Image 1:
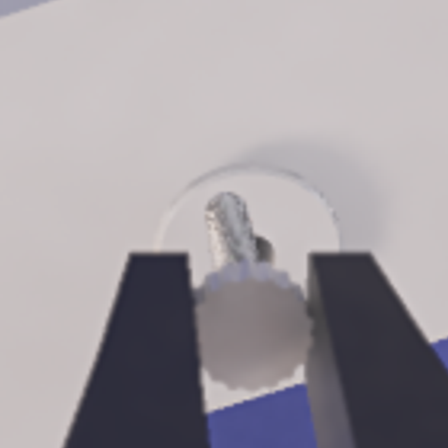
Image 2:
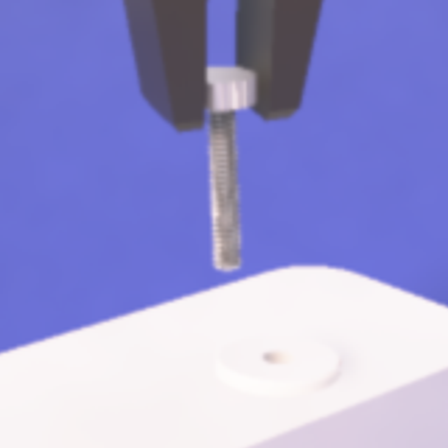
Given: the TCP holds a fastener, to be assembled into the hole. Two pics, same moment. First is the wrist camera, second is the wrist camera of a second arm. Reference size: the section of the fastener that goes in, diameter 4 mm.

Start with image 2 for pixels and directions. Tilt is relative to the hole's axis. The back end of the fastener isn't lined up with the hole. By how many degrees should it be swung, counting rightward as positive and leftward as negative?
+3°
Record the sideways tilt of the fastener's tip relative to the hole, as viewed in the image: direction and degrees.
Right, 3°
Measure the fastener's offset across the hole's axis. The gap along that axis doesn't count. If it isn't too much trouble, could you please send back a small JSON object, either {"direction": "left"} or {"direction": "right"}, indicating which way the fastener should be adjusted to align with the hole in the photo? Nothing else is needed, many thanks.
{"direction": "right"}
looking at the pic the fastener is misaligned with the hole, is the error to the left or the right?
to the left
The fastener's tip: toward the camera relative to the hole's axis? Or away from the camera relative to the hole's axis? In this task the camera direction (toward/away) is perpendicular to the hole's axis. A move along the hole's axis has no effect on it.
Away
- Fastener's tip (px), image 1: [225, 211]
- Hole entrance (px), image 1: [249, 258]
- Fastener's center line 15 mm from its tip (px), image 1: [239, 277]
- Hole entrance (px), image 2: [278, 357]
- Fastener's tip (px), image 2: [227, 265]
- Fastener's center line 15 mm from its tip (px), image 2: [223, 160]
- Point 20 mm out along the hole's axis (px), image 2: [281, 220]
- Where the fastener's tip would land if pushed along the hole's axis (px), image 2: [227, 337]
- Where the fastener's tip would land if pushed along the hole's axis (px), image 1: [213, 166]
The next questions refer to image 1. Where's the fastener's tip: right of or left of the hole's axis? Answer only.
Left
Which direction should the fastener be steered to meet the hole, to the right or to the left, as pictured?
It should be steered to the right.
